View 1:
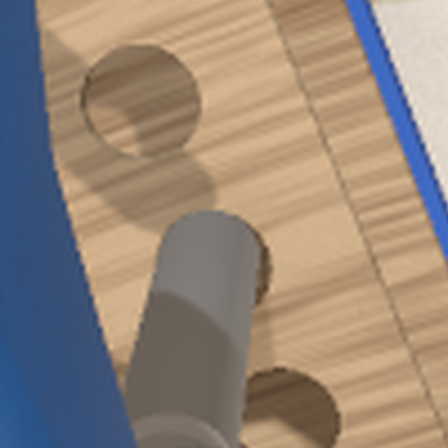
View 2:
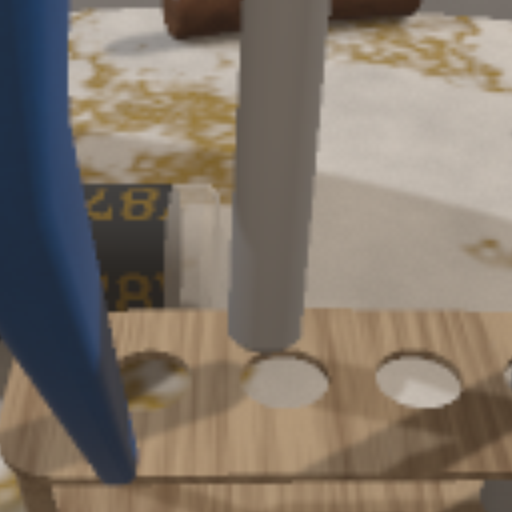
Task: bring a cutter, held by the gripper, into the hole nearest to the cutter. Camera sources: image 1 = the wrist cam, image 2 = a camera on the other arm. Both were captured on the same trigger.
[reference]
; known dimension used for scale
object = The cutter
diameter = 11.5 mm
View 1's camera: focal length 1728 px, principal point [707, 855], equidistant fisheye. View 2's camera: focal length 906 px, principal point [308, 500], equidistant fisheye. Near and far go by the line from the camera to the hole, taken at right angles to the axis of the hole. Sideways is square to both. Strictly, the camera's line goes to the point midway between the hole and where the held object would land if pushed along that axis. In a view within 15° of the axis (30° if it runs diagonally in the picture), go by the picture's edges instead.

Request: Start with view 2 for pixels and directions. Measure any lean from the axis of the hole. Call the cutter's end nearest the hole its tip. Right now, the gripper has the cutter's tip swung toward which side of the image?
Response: Left
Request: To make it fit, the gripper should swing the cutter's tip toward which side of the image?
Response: Right
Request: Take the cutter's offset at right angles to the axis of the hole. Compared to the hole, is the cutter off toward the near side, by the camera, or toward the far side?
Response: Toward the far side, 2.4 mm.
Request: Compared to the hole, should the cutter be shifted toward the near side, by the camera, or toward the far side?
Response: Toward the near side, 2.4 mm.
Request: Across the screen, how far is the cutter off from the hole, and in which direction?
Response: 3.3 mm to the left
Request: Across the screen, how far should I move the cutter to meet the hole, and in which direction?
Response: 3.3 mm to the right
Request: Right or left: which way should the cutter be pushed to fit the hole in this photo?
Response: It should be pushed to the right.
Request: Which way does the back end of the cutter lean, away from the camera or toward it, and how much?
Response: Away from the camera, 10 degrees.
